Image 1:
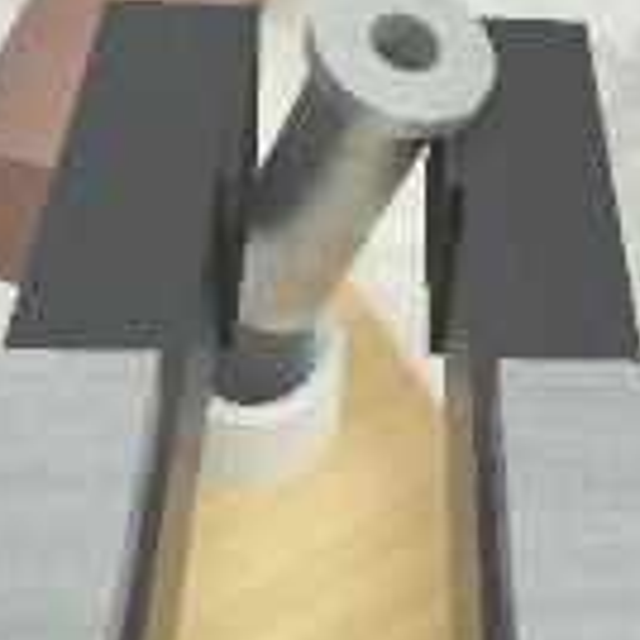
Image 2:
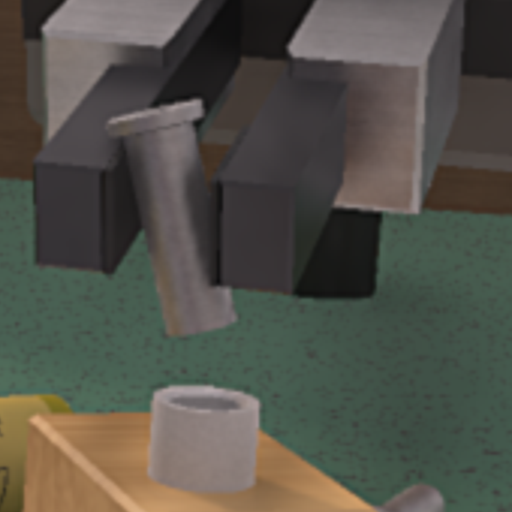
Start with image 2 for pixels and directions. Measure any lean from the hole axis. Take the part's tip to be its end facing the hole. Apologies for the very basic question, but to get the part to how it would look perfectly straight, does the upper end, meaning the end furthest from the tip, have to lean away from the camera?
No
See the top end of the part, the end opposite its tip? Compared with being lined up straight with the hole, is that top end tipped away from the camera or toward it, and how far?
Away from the camera, 3 degrees.
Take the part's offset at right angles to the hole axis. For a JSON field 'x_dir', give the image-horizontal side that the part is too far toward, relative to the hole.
left
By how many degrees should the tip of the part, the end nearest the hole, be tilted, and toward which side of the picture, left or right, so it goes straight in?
17° to the left
